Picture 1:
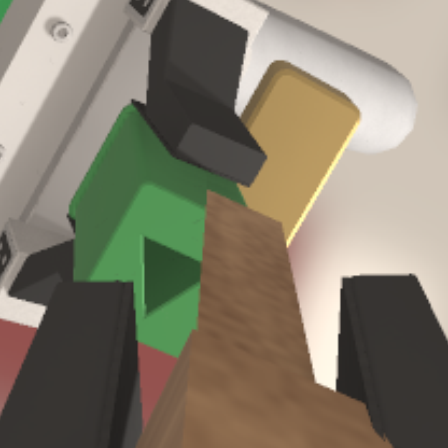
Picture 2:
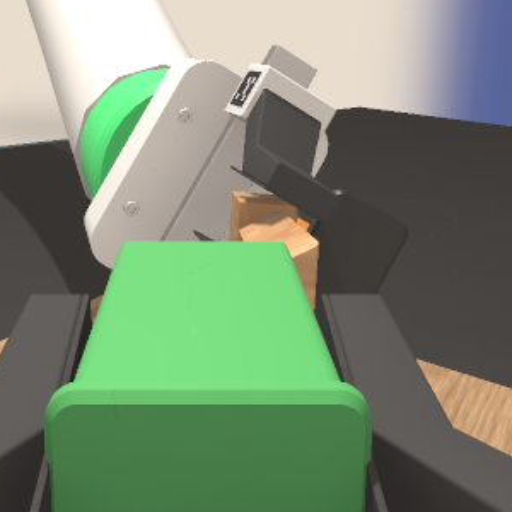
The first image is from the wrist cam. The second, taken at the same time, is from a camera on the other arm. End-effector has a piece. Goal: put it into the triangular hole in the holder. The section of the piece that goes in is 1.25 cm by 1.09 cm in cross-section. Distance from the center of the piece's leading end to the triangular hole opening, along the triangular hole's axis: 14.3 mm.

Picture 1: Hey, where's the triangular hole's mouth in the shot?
(169, 274)

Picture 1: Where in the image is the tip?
(234, 226)

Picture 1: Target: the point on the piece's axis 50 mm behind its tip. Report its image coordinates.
(240, 392)

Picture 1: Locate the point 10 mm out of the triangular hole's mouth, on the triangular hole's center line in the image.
(174, 303)

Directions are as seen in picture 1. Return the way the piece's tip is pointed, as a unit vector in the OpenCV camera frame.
[-0.03, -0.11, 0.99]

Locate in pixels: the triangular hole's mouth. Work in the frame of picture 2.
(204, 313)

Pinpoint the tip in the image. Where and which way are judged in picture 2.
(296, 275)

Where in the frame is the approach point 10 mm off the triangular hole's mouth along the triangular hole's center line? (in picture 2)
(203, 288)

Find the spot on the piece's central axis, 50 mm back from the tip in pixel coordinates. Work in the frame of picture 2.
(269, 236)

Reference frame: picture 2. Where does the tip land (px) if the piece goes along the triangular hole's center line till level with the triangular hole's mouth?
(309, 309)

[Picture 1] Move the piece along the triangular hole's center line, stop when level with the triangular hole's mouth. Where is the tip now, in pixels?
(220, 192)

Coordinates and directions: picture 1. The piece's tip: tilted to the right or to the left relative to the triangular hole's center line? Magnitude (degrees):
Right, 7 degrees

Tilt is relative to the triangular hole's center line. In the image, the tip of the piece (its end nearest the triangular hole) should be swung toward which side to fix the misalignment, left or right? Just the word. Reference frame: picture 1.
left

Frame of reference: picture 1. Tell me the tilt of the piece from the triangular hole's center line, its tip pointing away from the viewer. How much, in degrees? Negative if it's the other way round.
+8

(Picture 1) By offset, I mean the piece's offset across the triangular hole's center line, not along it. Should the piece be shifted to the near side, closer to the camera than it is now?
No

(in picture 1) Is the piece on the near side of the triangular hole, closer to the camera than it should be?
Yes

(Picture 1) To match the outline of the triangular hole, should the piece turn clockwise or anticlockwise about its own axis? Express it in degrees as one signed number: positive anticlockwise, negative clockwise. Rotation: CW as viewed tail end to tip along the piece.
-4

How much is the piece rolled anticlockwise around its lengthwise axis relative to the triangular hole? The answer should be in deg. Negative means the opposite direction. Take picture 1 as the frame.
+4
